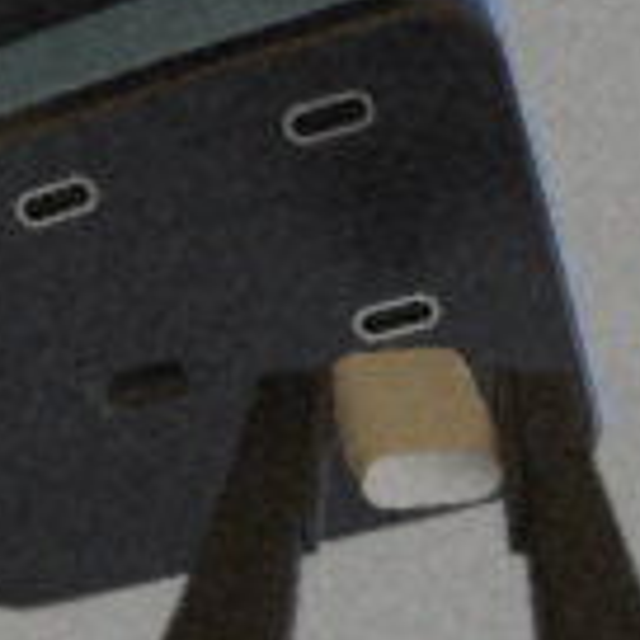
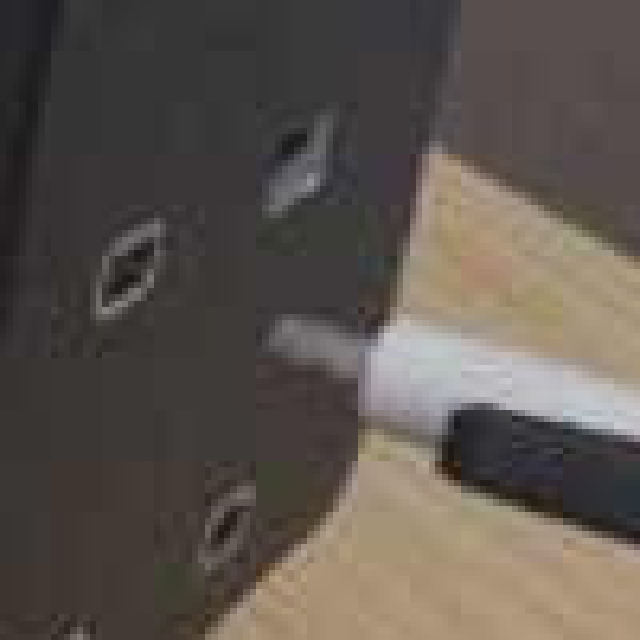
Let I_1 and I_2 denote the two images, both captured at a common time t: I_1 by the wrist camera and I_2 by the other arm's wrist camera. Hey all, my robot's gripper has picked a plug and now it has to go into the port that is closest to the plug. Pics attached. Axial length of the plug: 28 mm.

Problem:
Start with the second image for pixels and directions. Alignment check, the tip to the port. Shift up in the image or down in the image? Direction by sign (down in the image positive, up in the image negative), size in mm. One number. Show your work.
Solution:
Tip at (296, 339), port at (128, 270)
Gap along the axis ≈ 10.2 mm
Pushed straight in, it lands at (127, 293)
Its miss has a component of 23.0 px down in the image
Scale that way ≈ 17.7 px/mm
Offset = 23.0 / 17.7 = 1.3 mm
Answer: -1.3

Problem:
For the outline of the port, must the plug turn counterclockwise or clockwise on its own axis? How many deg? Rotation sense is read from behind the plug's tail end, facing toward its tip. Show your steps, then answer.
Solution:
Across its tip, its midline runs from (289, 360) to (303, 318)
Matched to the port, that would run from (292, 360) to (300, 318)
So it's rolled about 16° clockwise
Answer: counterclockwise, 16 degrees

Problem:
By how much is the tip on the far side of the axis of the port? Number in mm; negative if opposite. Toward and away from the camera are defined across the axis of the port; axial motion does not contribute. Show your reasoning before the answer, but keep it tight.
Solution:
The second image: tip at (296, 339), port at (128, 270)
The first image: tip at (386, 348), port at (396, 317)
Let g be the gap along the axis, d the offset away from the second image's camera, and s the offset downward in the second image
s ≈ 1.3 mm
In the second image it looks 10.1 mm out along the axis: 0.96 g + 0.28 d = 10.1
In the first image it looks -1.0 mm across the axis (right is positive): -1.0 d - 0.02 s = -1.0
Solving: g = 10.2 mm, d = 1.0 mm
Answer: +1.0

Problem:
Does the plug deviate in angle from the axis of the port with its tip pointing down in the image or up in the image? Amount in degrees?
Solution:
up, 3 degrees

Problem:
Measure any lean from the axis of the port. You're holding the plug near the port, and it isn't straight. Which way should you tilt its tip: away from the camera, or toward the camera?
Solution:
toward

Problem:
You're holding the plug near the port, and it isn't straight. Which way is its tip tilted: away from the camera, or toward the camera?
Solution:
away
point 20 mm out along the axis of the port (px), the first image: (394, 403)
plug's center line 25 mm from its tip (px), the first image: (426, 460)
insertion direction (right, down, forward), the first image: [0.00, -0.52, 0.85]
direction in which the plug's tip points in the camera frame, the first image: [-0.17, -0.47, 0.87]
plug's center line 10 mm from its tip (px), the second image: (457, 393)
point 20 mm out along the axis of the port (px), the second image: (467, 361)
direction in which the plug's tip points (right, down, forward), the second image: [-0.83, -0.33, 0.45]
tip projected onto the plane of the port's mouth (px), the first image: (388, 307)
